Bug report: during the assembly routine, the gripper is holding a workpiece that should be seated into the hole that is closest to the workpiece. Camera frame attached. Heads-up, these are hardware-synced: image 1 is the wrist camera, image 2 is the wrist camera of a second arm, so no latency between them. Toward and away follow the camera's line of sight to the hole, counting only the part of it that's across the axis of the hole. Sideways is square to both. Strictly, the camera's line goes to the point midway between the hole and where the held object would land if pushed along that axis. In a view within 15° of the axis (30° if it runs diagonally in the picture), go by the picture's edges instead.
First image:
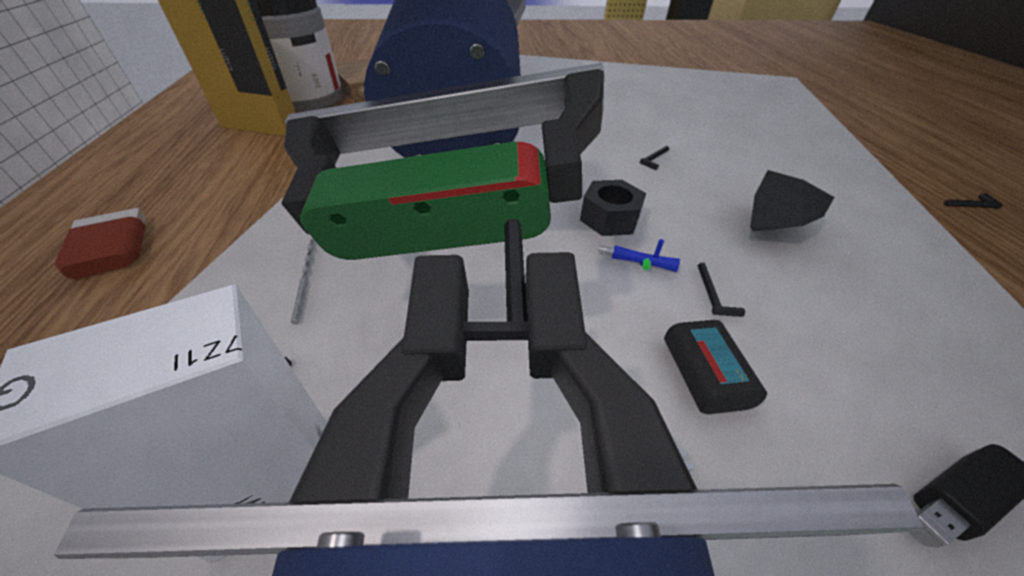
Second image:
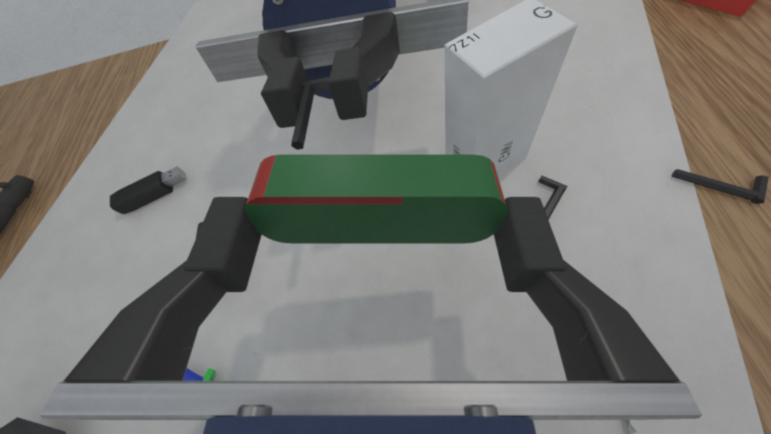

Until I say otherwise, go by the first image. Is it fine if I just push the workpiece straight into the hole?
Not yet. Twist the workpiece 12° counterclockwise, as seen from its tail end. Then push it straight in.

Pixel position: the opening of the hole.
(511, 197)

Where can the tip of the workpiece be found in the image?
(512, 223)

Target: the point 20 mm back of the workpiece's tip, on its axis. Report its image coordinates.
(515, 285)

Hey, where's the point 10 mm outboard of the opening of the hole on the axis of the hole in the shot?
(511, 223)

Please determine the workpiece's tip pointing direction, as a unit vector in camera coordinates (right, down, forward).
[-0.03, -0.80, 0.60]

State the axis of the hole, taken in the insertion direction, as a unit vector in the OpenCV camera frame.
[-0.02, -0.81, 0.59]

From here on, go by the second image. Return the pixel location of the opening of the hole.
(292, 167)

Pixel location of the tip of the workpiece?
(297, 145)

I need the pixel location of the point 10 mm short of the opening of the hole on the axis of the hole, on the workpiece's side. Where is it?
(297, 145)

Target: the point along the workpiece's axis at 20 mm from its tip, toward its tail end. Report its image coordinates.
(305, 106)

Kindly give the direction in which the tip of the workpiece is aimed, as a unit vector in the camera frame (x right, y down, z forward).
[0.02, 0.83, -0.56]

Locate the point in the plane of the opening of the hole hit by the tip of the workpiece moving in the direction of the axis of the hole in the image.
(291, 168)

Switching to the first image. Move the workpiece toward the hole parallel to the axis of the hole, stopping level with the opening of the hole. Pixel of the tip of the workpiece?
(511, 197)
